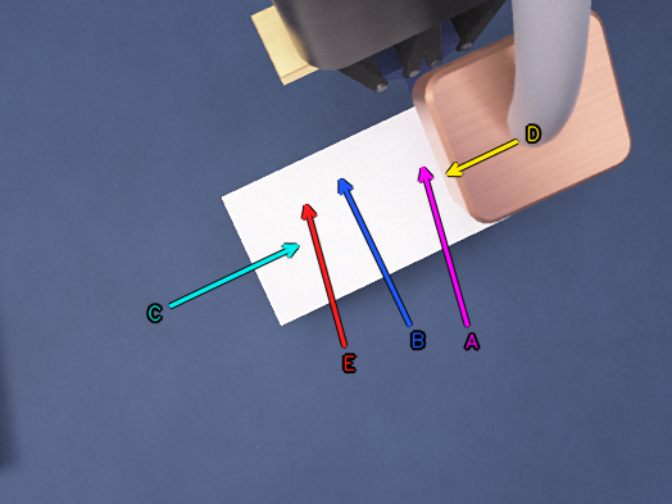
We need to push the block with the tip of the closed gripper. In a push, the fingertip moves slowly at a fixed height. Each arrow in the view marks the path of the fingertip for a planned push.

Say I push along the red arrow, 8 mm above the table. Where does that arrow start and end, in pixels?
From (344, 345) to (306, 206)

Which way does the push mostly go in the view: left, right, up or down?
up

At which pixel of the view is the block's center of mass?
(370, 211)

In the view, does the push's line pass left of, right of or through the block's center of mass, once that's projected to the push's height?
Left of it

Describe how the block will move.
It slides, and turns clockwise by about 35° (seen from above).
